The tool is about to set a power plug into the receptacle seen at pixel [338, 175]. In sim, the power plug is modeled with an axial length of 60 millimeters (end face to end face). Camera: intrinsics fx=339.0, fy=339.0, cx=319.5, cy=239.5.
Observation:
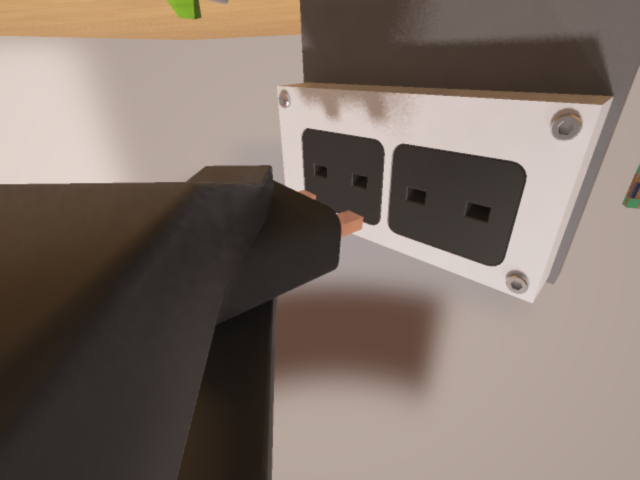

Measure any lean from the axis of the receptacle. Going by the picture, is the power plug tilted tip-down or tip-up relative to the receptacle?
tip-down

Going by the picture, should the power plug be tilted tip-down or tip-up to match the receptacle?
tip-up

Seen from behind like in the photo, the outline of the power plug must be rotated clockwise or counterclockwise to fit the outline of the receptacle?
counterclockwise

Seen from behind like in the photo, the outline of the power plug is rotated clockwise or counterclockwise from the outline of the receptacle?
clockwise

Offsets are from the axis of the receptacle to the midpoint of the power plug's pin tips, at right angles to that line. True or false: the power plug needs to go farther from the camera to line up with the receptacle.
True

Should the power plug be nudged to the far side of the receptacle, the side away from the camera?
Yes

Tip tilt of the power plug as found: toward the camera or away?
As found, the tip is tilted 3.3° toward the camera.

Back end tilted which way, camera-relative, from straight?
Away from the camera.

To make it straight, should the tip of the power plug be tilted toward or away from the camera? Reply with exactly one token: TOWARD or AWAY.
AWAY

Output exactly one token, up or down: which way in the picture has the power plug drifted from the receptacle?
down

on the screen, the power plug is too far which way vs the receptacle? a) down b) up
a
